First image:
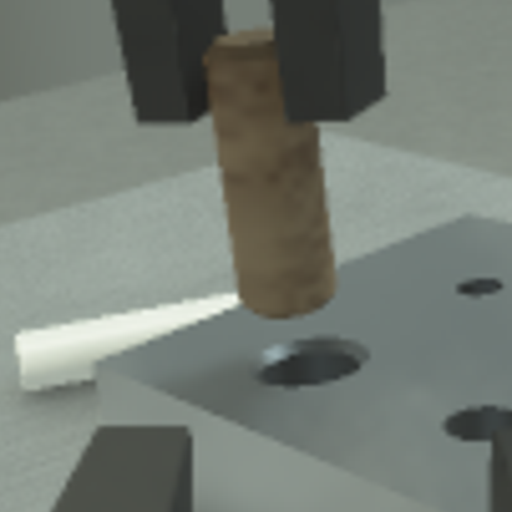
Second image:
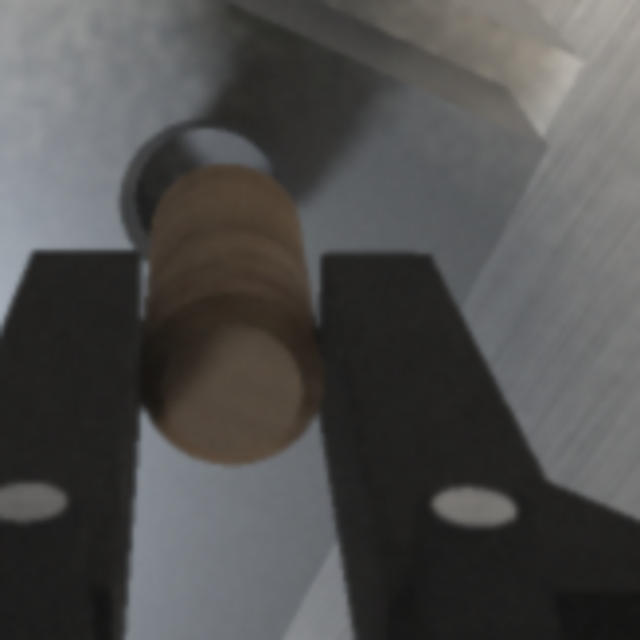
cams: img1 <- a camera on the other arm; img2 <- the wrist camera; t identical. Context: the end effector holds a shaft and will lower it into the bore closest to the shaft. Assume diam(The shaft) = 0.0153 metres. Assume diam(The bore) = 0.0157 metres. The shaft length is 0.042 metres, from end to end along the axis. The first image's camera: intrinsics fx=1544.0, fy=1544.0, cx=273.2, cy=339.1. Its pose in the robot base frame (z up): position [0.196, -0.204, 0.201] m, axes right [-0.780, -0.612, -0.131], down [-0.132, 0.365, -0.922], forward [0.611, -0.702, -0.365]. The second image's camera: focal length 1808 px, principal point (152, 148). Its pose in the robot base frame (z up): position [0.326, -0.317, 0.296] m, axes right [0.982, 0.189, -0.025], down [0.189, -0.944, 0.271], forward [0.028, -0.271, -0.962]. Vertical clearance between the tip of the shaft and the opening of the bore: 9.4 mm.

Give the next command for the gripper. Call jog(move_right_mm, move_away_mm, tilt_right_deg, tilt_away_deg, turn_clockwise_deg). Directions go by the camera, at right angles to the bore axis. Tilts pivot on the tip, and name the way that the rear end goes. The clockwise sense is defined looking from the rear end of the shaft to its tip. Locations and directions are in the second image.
jog(-1.9, 0.1, 0, 0, 0)
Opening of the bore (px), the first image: (308, 361)
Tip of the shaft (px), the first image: (289, 305)
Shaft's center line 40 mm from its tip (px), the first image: (255, 47)
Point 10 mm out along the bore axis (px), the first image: (300, 301)
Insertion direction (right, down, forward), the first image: [0.13, 0.92, 0.37]
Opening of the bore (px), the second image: (207, 203)
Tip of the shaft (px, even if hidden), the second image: (225, 228)
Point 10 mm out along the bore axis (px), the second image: (207, 232)
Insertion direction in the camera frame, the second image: [0.03, -0.27, 0.96]
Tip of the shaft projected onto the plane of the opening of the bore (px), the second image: (224, 201)
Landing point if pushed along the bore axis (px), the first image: (297, 361)
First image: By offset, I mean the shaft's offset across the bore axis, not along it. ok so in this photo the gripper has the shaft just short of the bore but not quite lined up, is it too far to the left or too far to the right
too far to the left
